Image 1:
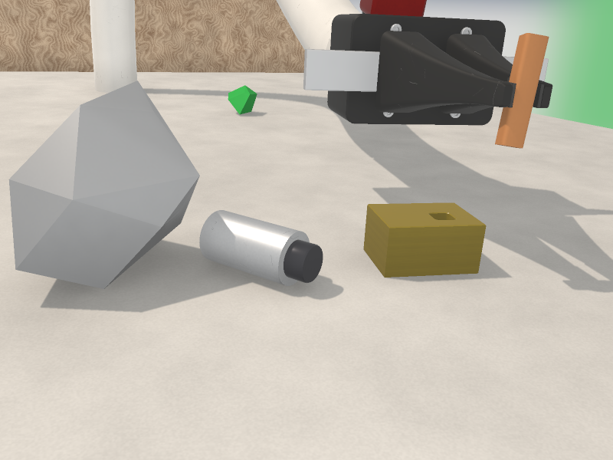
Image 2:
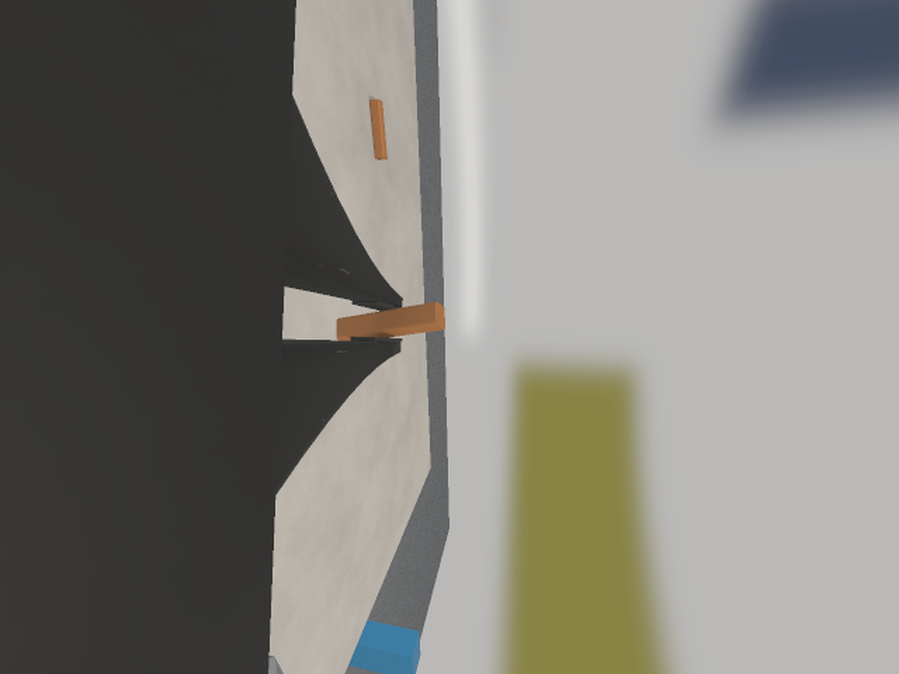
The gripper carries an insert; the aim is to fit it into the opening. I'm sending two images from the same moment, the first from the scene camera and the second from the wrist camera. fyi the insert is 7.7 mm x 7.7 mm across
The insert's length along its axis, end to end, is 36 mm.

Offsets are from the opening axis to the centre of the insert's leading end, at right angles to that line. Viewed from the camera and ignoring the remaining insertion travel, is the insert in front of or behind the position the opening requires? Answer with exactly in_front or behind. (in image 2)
behind
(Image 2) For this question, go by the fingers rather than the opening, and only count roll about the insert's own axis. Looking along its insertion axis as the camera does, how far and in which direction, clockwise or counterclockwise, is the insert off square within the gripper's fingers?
It's 10° clockwise off square in the fingers.
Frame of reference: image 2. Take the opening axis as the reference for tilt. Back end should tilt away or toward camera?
away
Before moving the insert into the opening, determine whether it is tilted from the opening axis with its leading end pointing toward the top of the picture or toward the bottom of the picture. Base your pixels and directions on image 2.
down
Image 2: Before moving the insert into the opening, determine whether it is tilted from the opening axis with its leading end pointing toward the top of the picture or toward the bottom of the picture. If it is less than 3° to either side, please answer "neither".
down
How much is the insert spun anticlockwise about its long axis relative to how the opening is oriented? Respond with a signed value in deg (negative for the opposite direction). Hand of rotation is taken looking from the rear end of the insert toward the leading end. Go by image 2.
-10
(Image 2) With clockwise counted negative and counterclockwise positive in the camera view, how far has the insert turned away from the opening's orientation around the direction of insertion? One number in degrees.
-10°
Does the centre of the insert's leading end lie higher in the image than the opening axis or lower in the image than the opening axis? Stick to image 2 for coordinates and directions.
higher
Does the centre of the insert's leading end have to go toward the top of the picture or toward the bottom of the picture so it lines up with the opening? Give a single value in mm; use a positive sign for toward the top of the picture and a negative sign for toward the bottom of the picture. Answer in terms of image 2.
-15
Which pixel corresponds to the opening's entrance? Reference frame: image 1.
(442, 216)
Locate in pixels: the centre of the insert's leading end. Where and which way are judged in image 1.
(508, 146)
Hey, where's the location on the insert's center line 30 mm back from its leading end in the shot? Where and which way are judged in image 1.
(529, 55)
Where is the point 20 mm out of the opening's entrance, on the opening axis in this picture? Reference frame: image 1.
(449, 163)
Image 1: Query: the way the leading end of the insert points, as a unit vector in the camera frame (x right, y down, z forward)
[-0.16, 0.97, 0.18]
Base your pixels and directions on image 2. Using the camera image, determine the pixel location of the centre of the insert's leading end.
(343, 330)
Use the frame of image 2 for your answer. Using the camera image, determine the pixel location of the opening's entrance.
(243, 372)
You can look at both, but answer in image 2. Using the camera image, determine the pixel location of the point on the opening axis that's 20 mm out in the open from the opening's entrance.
(297, 375)
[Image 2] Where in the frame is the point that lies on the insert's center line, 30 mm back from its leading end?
(423, 318)
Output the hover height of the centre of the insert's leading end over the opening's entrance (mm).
29 mm
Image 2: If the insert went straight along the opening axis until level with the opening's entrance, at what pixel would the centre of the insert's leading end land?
(270, 328)
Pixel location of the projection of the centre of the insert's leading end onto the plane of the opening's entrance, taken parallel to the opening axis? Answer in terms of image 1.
(494, 226)
